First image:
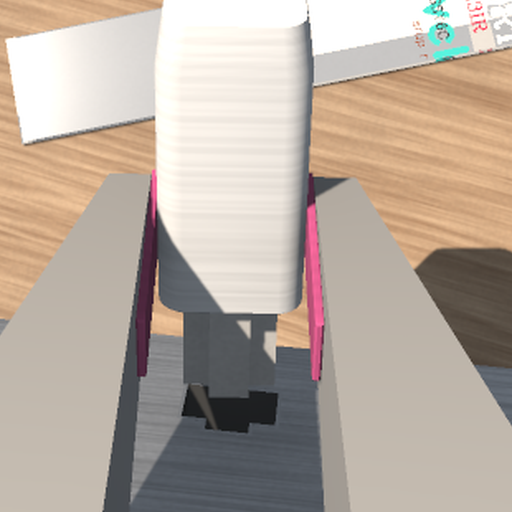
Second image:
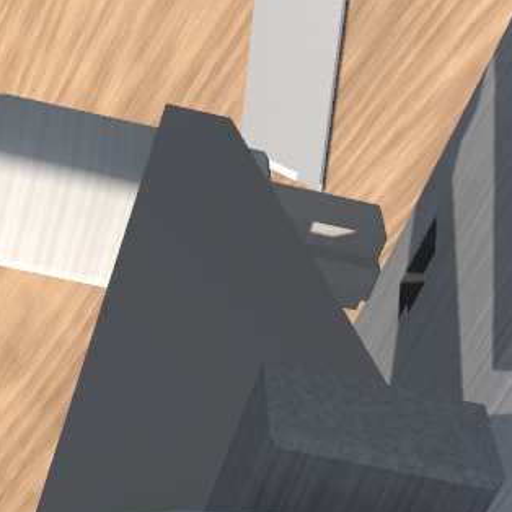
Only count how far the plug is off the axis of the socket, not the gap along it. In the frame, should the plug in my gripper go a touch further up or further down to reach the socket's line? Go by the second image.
up
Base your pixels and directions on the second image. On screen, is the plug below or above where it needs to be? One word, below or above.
below
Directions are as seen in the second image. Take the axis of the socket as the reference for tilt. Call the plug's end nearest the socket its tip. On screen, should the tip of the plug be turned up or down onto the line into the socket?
down
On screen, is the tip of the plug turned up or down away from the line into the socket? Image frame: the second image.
up
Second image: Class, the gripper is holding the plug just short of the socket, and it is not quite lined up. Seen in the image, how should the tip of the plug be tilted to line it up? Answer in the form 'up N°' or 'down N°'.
down 7°
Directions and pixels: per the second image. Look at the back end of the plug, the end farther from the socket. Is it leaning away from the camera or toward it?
Toward it
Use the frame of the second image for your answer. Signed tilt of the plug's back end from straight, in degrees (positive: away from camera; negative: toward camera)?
-7°
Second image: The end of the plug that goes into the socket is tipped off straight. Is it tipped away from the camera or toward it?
away
